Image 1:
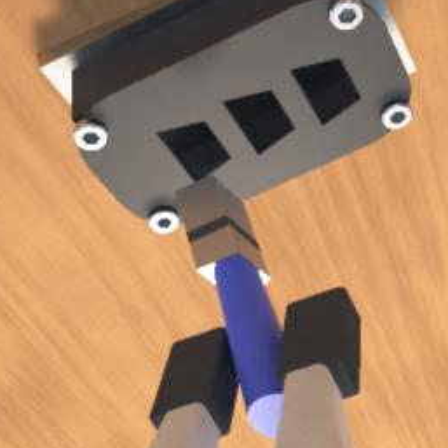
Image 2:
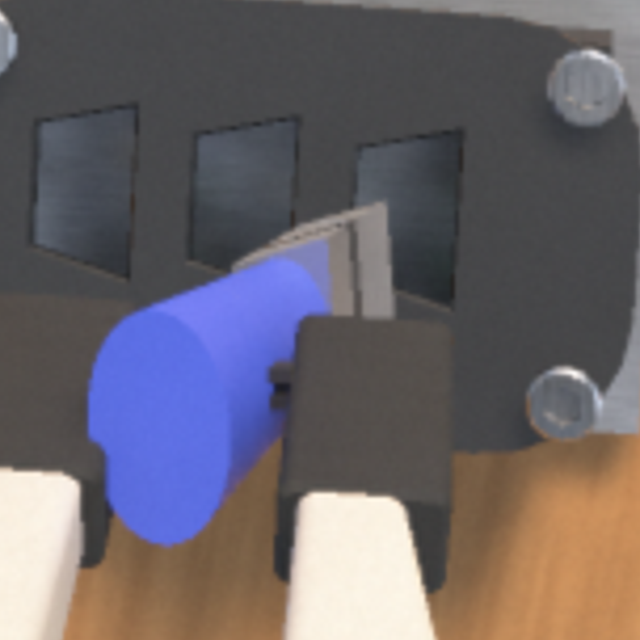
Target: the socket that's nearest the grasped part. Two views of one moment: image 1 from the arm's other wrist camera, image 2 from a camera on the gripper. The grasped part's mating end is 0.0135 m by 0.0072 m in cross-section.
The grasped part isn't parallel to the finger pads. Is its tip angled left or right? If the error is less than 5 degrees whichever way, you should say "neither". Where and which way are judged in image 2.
Right
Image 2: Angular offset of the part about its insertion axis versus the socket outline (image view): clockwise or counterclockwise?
counterclockwise
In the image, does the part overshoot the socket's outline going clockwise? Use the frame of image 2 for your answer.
No.
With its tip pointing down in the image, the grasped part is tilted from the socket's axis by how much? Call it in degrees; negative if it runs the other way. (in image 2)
+1
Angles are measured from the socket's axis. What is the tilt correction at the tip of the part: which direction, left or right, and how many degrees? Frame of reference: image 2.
Left, 6°
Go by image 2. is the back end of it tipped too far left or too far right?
left
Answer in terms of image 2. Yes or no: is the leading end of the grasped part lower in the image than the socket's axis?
Yes
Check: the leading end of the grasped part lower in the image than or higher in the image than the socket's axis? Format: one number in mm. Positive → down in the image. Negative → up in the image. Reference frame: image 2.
+2.5
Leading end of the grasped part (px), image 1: (212, 198)
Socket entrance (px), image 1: (197, 149)
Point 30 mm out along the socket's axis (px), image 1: (213, 261)
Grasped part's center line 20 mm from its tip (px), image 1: (237, 276)
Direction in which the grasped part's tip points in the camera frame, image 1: [-0.28, -0.65, 0.71]
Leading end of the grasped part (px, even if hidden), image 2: (349, 284)
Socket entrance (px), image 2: (404, 216)
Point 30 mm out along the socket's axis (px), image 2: (365, 286)
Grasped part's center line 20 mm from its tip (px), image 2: (284, 333)
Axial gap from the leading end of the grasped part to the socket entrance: 17.7 mm
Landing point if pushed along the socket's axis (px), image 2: (373, 243)
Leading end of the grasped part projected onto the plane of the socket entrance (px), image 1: (202, 135)
